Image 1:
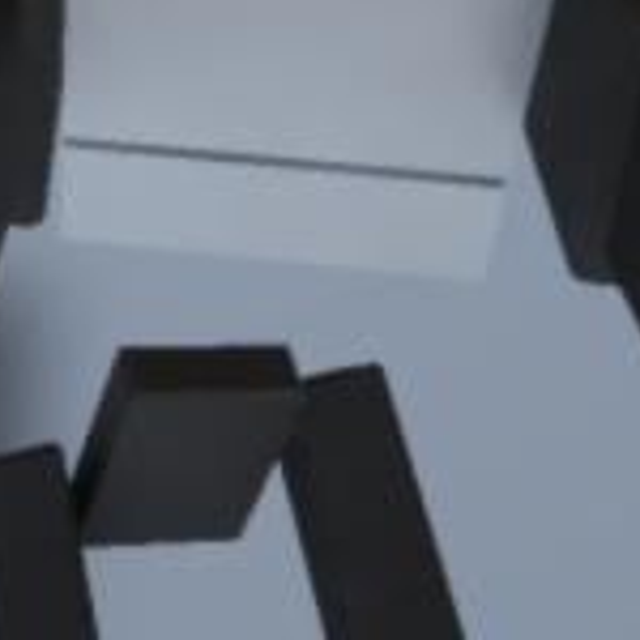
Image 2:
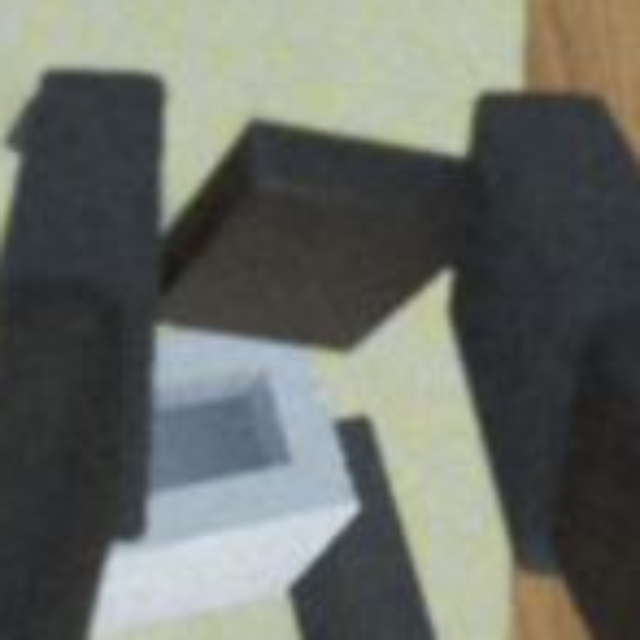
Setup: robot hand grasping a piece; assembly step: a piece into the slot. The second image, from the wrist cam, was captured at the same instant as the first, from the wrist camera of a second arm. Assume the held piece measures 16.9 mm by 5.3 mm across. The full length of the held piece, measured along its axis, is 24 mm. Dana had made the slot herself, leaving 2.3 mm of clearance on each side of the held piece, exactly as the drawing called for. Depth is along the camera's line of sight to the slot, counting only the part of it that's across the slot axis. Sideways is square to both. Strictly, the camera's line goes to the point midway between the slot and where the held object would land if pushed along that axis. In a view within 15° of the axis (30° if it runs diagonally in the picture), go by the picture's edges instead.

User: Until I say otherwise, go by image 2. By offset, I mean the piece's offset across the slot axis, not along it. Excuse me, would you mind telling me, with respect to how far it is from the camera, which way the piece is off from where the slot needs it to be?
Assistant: Too far from the camera
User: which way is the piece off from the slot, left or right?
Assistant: right
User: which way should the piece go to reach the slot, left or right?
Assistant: left
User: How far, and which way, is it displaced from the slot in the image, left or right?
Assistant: 1.3 mm right
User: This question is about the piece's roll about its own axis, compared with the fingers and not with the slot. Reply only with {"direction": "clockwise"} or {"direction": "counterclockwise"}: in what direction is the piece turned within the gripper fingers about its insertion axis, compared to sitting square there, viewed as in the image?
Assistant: {"direction": "counterclockwise"}
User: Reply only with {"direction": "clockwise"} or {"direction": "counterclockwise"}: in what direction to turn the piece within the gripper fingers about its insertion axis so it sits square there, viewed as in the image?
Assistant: {"direction": "clockwise"}
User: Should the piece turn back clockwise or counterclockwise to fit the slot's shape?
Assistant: counterclockwise
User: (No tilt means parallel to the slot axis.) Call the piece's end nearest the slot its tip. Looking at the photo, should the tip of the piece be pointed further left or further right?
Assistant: It should be pointed further right.
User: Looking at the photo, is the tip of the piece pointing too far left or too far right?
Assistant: It's pointing too far left.
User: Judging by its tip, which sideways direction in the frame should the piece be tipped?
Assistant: Right
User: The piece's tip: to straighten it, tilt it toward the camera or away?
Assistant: Away, by 6°.
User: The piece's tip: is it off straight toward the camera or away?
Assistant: Toward, by 6°.
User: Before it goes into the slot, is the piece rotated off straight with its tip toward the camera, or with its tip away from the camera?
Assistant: It's rotated with its tip toward the camera.
